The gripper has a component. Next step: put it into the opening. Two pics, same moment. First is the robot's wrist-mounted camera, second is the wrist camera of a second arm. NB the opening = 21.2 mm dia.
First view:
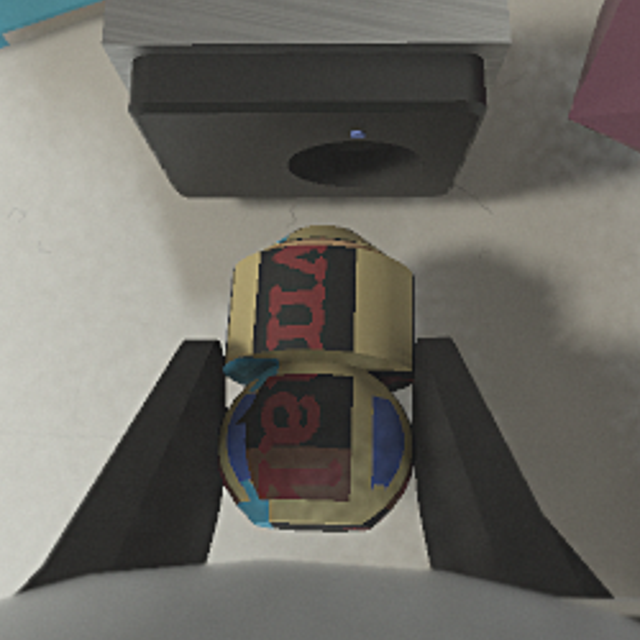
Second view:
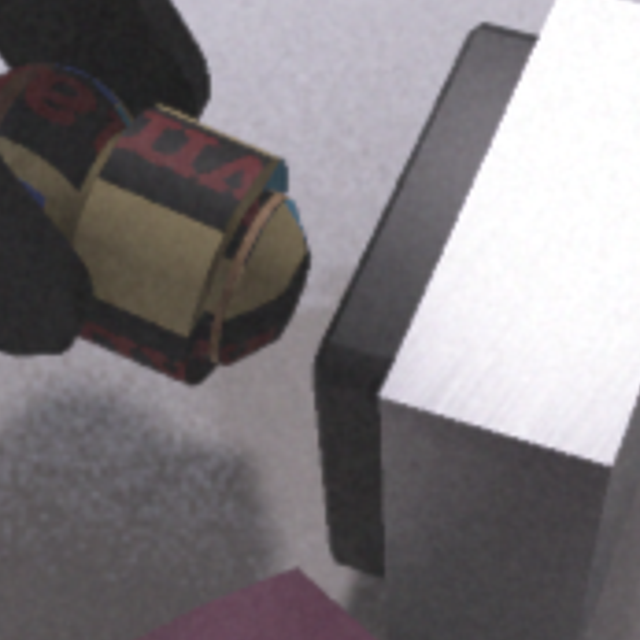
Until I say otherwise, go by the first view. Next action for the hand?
Swing the component's tail end 2° to the right and 9° further from the camera, pivoting on its tip. Move the component 4.7 mm to the right. Then guide it straight in.

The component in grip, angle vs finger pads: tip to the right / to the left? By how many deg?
Right, 3°
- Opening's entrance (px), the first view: [355, 165]
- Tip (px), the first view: [325, 239]
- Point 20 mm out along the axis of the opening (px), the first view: [357, 292]
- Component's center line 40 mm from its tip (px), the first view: [312, 525]
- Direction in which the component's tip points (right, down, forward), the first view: [0.03, -0.89, 0.46]
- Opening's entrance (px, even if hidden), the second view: [377, 361]
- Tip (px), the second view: [291, 298]
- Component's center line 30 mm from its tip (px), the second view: [45, 190]
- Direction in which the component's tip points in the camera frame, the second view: [0.91, 0.41, -0.04]
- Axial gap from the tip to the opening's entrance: 11.9 mm
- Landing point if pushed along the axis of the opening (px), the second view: [392, 327]
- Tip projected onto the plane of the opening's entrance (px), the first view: [325, 165]

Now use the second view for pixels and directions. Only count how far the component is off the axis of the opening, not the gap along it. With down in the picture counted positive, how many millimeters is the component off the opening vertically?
-3.9 mm

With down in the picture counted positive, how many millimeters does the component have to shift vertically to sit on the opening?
3.9 mm
